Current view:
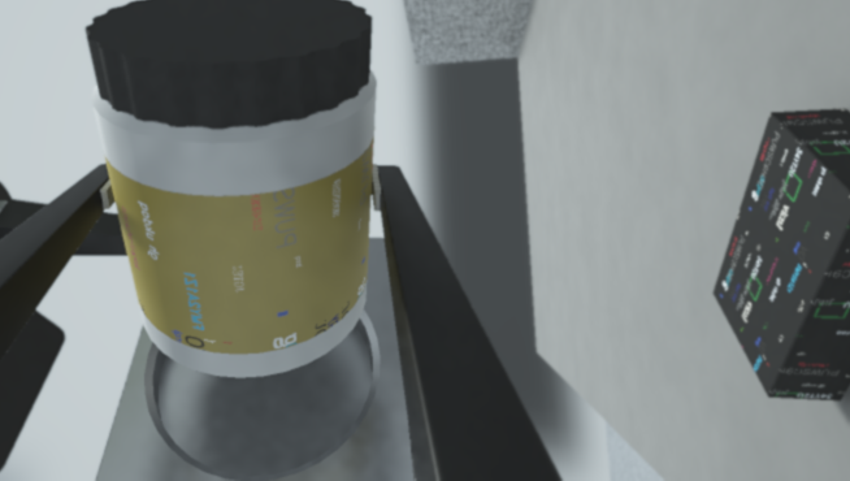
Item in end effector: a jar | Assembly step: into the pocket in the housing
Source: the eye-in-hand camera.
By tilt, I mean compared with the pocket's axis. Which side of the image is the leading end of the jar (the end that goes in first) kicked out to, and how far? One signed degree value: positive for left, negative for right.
3°
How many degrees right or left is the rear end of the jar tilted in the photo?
3° right.
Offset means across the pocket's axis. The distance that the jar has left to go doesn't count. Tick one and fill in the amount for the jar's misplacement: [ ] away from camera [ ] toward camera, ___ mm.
Away from camera, 5.1 mm
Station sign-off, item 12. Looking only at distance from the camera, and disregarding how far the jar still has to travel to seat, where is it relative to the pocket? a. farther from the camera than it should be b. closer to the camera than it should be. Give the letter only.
a
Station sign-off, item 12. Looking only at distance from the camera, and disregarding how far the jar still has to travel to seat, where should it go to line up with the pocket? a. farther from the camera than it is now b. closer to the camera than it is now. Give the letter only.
b
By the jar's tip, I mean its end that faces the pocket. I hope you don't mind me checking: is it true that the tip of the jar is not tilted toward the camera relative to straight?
No
